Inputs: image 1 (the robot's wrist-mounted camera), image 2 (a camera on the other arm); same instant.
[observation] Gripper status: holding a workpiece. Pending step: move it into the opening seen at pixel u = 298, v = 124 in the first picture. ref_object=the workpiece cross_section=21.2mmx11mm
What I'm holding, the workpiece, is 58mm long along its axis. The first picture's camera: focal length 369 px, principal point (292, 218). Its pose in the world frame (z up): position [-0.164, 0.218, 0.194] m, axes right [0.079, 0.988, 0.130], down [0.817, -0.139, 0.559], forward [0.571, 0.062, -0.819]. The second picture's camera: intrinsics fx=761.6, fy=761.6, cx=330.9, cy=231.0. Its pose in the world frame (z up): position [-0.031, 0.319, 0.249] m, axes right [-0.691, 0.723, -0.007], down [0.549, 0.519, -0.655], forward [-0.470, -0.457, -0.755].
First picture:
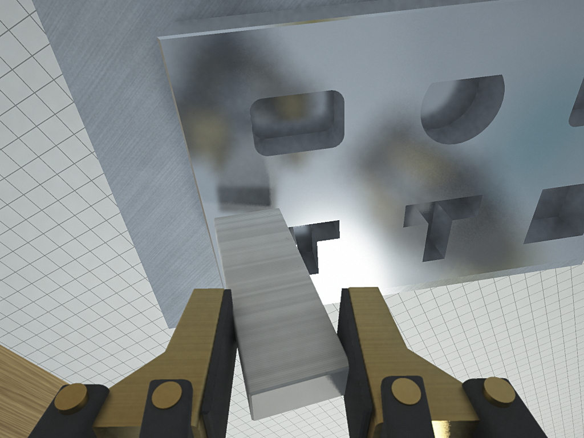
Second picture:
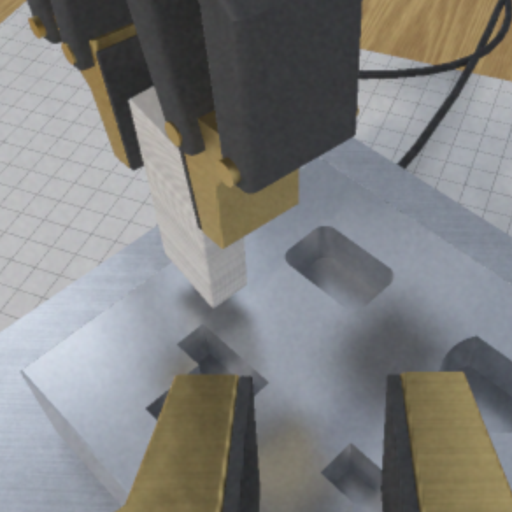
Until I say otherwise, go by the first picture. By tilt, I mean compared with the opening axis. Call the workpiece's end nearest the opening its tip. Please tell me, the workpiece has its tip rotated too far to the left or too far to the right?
Too far to the left.
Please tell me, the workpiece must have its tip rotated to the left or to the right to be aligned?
To the right.
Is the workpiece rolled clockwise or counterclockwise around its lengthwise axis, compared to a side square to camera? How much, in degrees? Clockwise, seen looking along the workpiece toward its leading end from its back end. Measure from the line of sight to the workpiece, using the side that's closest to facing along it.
Clockwise, 11°
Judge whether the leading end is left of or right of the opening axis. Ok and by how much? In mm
Left, 21.4 mm
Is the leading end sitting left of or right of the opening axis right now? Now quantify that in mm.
Left, 21.4 mm
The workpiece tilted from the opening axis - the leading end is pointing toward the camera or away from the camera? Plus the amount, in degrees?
Toward, 4°
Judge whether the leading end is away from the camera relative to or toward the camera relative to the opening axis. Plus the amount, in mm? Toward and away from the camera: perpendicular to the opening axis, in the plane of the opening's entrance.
Away, 27.6 mm
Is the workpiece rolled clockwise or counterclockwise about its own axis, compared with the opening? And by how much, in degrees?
Clockwise, 5°
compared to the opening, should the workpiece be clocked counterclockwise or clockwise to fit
counterclockwise
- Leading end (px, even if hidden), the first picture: (247, 225)
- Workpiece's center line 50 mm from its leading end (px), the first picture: (290, 359)
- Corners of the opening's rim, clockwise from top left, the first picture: (247, 100), (344, 88), (344, 146), (256, 157)
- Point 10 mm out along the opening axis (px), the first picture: (303, 136)
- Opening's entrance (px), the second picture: (338, 266)
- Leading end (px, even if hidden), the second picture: (205, 268)
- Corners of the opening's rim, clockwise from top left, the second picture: (278, 257), (324, 221), (400, 275), (354, 315)
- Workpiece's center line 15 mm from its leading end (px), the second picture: (201, 237)
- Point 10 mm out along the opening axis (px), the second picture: (338, 242)
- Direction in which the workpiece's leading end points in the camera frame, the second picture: [-0.06, 0.54, 0.84]
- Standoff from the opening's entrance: 8.0 mm
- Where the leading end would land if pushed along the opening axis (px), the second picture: (209, 287)
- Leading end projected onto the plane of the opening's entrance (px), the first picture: (247, 212)
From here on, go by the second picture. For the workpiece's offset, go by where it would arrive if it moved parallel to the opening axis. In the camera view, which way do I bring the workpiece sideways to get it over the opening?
To the right
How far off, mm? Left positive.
34.9 mm
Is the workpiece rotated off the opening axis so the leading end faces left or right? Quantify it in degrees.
Left, 3°
